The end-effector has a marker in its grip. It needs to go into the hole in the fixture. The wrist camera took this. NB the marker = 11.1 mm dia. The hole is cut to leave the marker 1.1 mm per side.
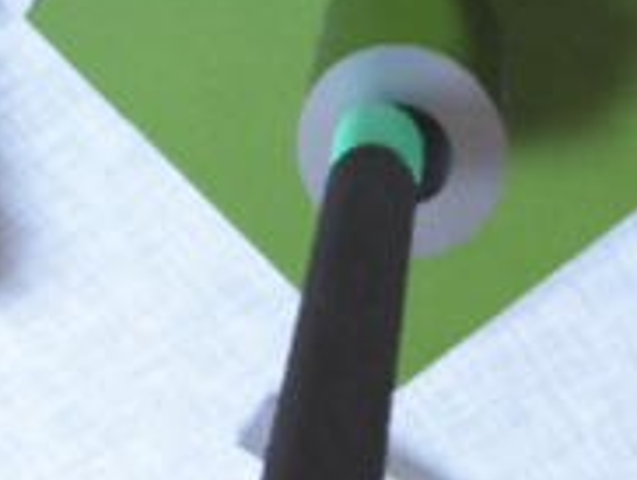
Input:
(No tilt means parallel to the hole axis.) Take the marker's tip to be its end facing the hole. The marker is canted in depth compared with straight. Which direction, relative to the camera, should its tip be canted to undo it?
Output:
Toward the camera
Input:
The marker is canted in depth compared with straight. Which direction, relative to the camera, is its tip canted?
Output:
Away from the camera
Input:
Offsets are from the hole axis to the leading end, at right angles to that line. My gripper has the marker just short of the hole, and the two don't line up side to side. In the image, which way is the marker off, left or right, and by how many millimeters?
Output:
Left, 3.0 mm
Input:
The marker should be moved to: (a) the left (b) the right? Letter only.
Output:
b
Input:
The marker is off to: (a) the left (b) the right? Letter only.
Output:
a
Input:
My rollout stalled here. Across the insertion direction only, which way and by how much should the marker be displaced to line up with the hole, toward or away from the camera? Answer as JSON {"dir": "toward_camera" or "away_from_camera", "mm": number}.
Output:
{"dir": "away_from_camera", "mm": 1.1}
